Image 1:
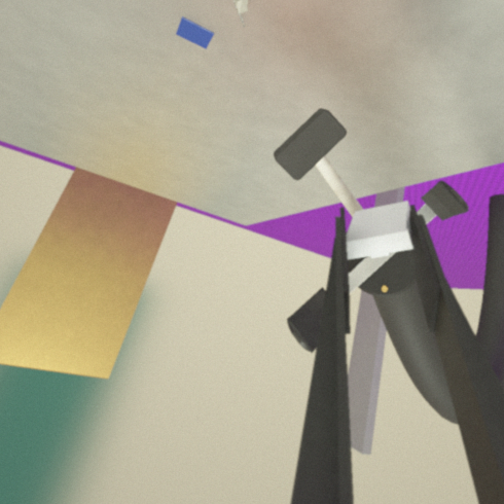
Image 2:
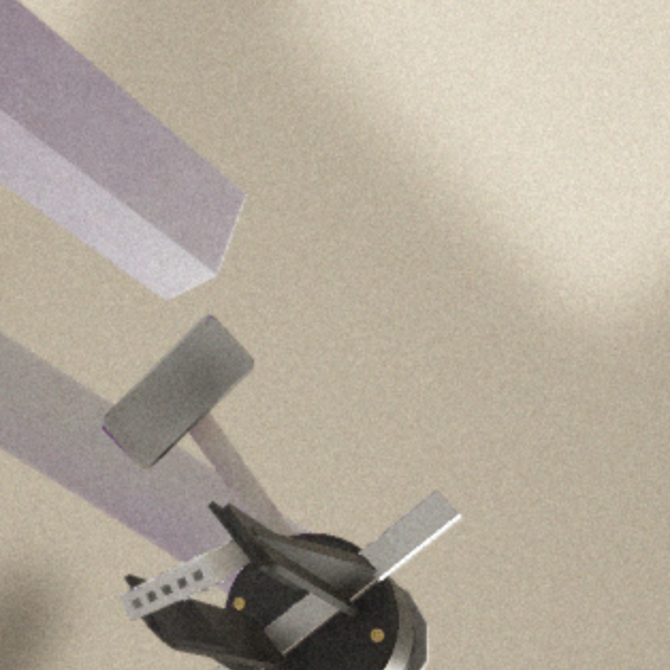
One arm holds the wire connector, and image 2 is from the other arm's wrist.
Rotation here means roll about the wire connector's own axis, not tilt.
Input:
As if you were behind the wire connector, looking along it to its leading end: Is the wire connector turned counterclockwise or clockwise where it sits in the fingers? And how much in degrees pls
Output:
15.4° counterclockwise
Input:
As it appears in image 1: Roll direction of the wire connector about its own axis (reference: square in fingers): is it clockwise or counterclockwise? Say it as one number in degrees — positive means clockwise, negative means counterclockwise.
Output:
-15.4
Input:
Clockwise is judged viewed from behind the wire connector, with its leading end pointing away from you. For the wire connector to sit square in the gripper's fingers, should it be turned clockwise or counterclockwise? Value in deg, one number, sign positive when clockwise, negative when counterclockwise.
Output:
15.4
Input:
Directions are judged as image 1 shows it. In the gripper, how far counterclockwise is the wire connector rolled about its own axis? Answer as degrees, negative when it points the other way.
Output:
15.4
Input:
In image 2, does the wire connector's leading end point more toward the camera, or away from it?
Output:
toward
